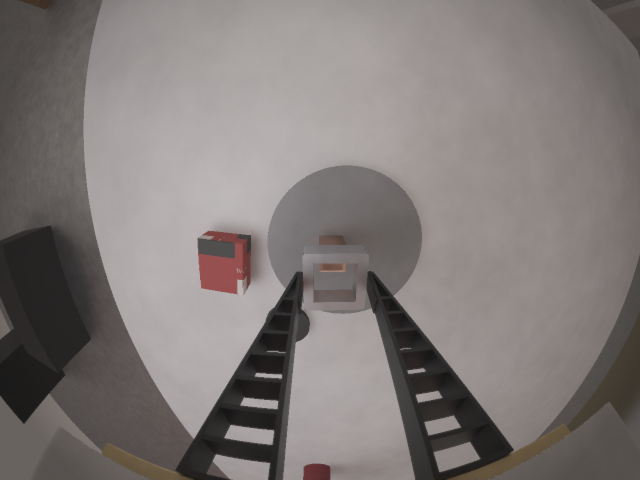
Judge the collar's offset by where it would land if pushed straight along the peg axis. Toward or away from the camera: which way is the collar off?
Away from the camera
